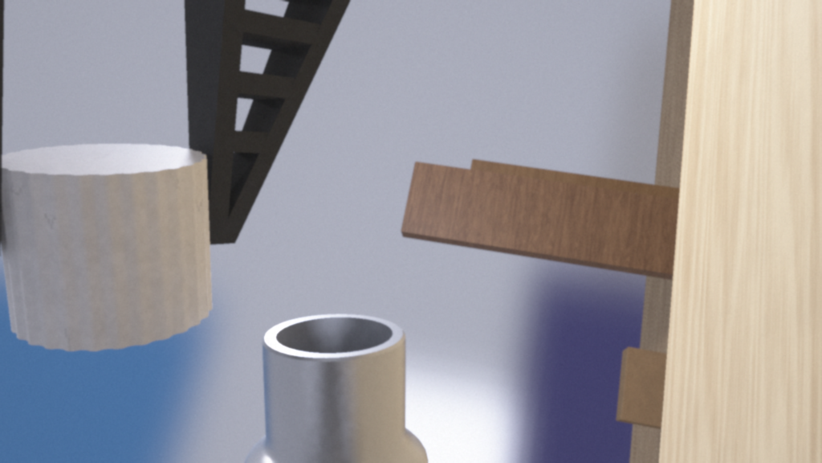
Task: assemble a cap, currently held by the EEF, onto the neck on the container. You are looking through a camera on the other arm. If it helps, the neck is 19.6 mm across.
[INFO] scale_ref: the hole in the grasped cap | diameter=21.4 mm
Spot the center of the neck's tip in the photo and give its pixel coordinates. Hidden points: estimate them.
[334, 333]
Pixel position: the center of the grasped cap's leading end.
[116, 311]
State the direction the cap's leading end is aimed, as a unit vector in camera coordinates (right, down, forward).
[-0.04, 0.97, 0.26]
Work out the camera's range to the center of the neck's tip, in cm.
9.5 cm
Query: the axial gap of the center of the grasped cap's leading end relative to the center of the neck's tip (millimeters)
1.5
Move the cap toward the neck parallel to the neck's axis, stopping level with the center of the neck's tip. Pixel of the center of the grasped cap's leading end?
[117, 322]
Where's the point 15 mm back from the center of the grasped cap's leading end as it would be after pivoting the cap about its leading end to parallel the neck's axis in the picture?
[109, 209]
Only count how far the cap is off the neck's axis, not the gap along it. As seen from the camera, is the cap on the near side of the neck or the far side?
far
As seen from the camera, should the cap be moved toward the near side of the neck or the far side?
near
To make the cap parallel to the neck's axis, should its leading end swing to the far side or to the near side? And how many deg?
6° to the near side
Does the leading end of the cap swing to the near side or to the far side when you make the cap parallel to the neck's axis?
Near side
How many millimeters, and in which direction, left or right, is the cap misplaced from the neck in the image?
29.4 mm, left
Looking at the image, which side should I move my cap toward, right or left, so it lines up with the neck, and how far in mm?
Right, 29.4 mm
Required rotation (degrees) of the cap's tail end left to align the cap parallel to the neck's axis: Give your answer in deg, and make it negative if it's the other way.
1
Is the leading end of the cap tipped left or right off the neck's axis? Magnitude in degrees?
1° left
